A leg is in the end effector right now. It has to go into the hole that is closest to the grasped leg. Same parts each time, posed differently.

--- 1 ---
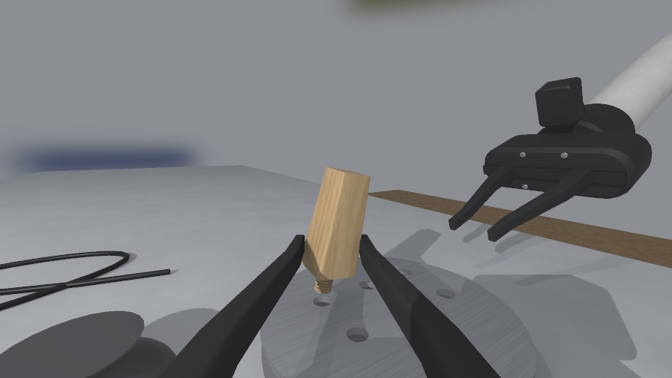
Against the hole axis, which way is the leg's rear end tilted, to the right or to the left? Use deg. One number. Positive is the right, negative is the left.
12
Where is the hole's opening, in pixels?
(322, 301)
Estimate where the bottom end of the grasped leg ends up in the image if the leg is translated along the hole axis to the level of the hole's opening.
(322, 303)
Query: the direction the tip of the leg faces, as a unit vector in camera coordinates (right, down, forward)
[-0.21, 0.97, 0.13]

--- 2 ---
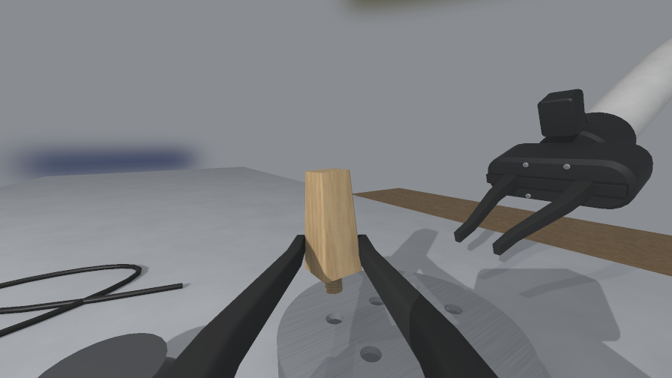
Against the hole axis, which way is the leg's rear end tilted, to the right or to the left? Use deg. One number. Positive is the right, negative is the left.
-2
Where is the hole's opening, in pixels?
(334, 318)
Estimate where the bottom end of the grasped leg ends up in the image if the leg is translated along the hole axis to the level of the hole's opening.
(334, 324)
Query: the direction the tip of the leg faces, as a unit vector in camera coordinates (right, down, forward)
[0.05, 0.99, 0.16]

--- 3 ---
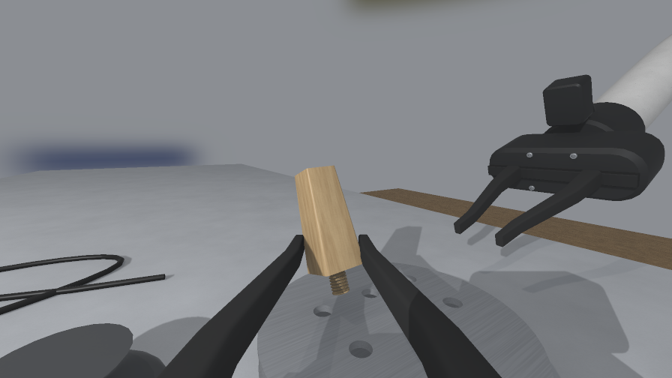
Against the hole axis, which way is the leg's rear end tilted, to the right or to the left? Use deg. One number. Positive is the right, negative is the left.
-13
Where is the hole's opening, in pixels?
(323, 310)
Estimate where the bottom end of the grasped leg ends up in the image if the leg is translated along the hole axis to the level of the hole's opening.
(341, 310)
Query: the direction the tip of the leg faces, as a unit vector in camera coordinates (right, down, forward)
[0.22, 0.97, -0.10]

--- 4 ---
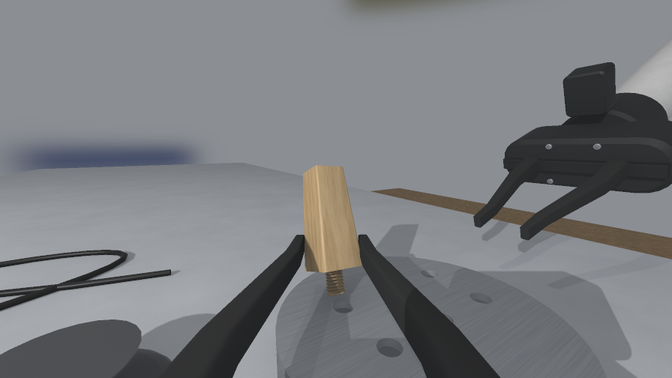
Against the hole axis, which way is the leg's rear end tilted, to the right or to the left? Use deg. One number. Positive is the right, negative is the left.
-7
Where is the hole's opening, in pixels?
(343, 306)
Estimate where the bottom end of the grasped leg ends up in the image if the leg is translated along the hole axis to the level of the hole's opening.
(336, 299)
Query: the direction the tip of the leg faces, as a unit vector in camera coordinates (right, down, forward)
[0.12, 0.98, -0.19]

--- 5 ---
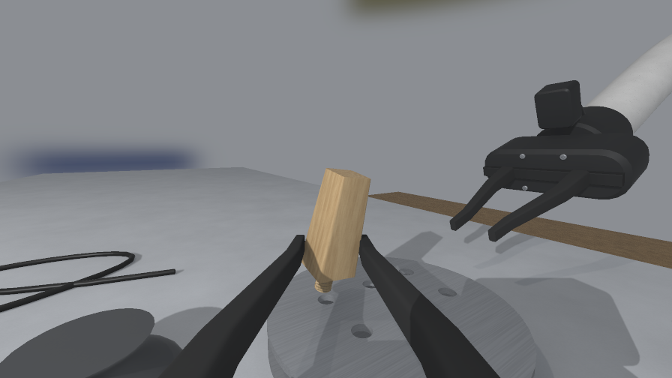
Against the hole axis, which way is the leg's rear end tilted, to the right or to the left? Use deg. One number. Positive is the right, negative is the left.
12
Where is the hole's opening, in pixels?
(326, 299)
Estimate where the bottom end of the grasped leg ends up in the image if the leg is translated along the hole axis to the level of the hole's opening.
(322, 302)
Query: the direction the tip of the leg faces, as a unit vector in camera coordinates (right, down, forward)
[-0.20, 0.95, 0.23]

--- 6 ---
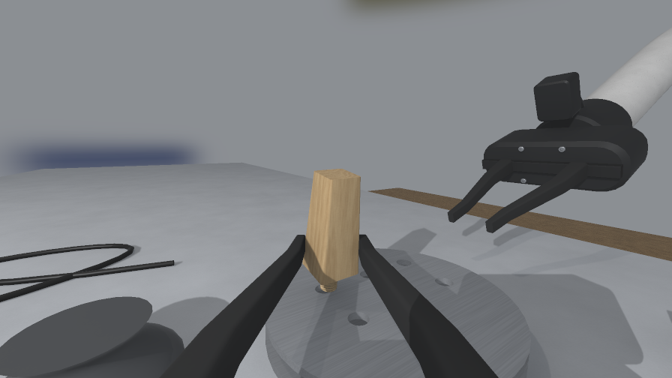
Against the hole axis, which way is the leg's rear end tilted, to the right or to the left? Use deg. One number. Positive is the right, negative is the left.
4
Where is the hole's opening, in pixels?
(324, 288)
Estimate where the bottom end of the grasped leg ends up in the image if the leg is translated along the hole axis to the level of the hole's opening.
(328, 291)
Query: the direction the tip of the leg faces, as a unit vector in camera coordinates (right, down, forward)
[-0.07, 0.95, 0.30]

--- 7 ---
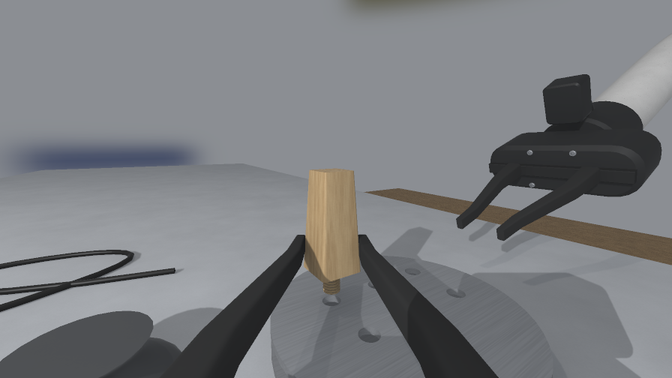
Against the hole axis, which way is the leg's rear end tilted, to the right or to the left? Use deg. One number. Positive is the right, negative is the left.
0
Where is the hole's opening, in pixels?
(331, 300)
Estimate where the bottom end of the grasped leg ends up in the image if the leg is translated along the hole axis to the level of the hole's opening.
(331, 300)
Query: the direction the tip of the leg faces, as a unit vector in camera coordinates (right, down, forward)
[0.00, 0.99, 0.16]
